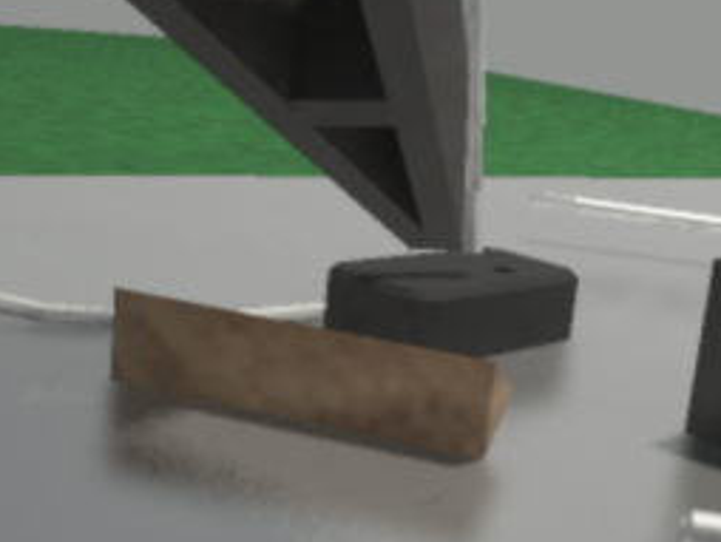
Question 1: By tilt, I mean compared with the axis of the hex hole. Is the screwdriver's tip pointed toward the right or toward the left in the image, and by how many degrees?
Toward the right, 6.5°
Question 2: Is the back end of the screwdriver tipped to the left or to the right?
left
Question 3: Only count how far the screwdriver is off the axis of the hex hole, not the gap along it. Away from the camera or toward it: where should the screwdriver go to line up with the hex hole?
Away from it
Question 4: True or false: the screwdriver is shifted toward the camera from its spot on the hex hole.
True
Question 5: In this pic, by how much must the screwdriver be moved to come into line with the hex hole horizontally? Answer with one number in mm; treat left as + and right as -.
-5.4 mm
